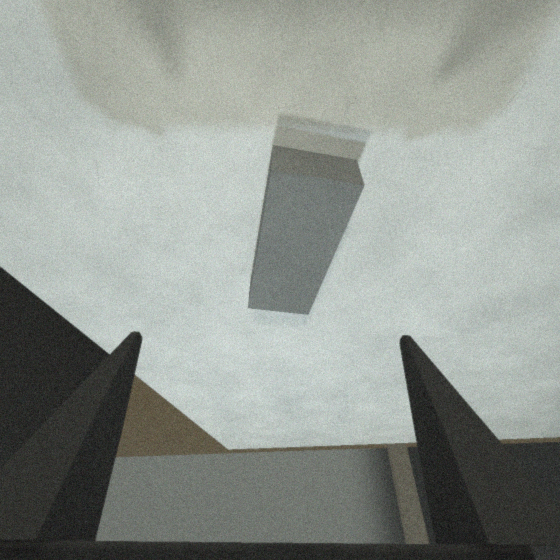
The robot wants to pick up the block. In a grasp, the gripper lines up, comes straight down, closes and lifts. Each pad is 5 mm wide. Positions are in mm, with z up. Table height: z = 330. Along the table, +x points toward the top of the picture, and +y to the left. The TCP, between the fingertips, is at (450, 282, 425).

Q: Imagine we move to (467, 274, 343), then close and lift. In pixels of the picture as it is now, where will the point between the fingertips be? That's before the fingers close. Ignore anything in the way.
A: (290, 183)

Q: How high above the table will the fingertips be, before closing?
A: 13 mm

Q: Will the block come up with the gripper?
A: Yes.

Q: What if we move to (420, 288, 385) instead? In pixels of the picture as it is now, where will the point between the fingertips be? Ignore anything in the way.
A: (264, 300)

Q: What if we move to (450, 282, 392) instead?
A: (273, 273)

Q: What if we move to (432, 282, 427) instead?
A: (272, 360)

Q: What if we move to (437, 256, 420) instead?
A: (333, 340)
